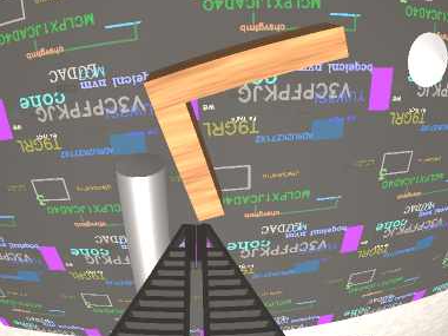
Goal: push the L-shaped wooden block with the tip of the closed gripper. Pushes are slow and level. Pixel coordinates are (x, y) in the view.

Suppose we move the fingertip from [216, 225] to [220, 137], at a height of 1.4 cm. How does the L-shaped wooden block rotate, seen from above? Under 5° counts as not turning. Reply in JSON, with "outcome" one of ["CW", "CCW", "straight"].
{"outcome": "straight"}
